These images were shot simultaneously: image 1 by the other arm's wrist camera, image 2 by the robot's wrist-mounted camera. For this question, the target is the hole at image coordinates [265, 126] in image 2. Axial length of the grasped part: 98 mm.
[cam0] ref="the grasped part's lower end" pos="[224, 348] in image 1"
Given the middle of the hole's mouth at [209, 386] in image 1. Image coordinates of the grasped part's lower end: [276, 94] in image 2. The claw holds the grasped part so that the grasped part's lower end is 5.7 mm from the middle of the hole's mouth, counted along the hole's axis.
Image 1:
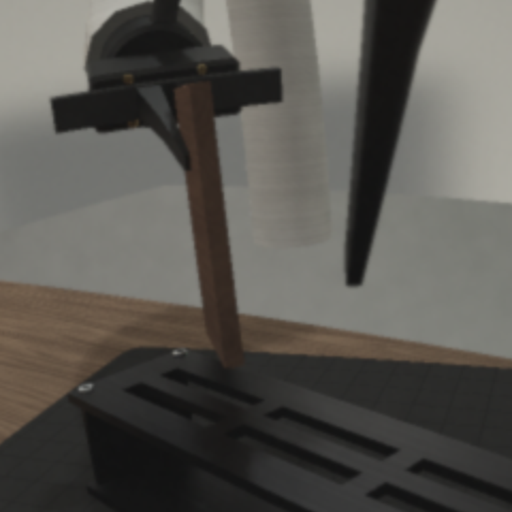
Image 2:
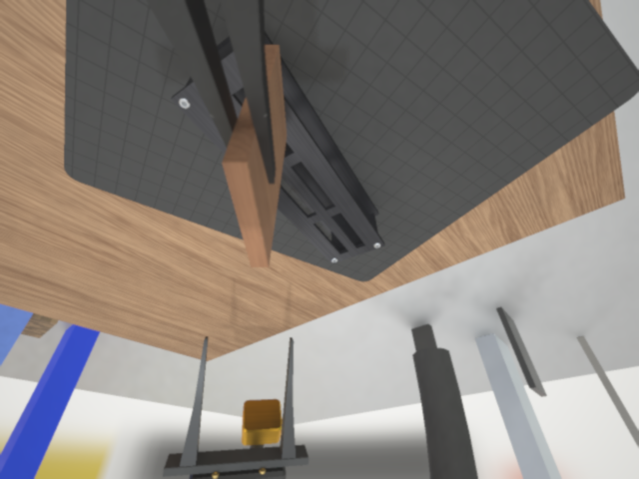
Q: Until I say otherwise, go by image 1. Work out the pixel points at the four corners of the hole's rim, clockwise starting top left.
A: [158, 375], [177, 367], [265, 400], [246, 408]
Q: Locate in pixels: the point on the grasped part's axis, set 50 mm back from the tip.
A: [207, 217]
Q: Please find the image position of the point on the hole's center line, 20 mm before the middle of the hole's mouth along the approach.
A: [203, 333]
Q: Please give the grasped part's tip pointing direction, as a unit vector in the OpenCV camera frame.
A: [0.10, 0.91, 0.40]
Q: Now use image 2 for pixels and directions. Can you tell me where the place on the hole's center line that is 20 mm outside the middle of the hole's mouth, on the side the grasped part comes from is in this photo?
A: [262, 145]
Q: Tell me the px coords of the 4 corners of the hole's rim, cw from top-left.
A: [231, 95], [243, 86], [294, 152], [283, 158]
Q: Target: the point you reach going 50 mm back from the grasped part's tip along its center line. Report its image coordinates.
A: [266, 144]
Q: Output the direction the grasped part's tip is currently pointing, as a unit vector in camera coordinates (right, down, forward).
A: [0.01, -0.75, 0.67]
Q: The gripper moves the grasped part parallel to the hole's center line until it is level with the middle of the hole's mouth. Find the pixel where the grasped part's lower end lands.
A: [277, 90]
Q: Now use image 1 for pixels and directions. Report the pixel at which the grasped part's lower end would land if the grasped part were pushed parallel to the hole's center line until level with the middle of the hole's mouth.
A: [225, 362]
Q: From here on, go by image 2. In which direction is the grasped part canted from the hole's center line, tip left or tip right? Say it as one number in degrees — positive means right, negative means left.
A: 2
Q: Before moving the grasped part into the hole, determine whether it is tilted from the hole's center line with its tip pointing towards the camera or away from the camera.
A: Away
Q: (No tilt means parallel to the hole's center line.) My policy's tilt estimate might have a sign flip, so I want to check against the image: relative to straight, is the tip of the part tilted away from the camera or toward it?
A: The tip is tilted away from the camera.
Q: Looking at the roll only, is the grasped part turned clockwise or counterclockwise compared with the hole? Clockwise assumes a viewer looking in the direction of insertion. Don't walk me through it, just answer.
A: Clockwise
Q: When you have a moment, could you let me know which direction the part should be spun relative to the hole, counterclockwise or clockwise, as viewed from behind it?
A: Counterclockwise
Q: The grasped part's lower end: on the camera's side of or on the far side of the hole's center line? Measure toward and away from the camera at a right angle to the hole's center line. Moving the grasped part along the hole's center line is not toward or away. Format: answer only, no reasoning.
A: Camera's side
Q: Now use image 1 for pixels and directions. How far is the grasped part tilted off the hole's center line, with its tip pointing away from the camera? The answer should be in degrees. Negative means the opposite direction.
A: -2
